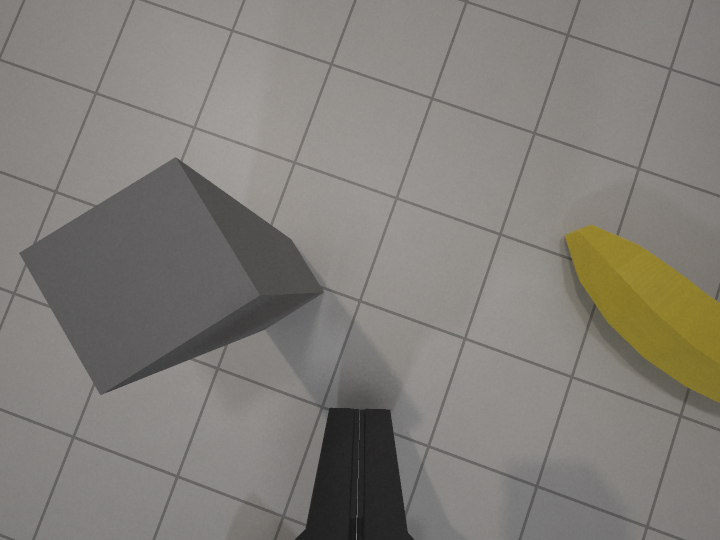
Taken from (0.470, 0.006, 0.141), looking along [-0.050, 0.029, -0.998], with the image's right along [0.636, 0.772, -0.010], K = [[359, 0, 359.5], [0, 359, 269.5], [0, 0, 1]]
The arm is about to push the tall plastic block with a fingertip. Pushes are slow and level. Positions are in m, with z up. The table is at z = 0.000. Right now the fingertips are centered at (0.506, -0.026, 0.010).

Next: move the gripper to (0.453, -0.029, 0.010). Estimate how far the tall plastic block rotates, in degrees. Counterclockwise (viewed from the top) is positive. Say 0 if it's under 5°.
-34

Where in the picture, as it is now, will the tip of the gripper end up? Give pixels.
(259, 316)

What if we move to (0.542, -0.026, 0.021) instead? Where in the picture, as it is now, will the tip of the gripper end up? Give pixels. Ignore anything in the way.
(429, 526)
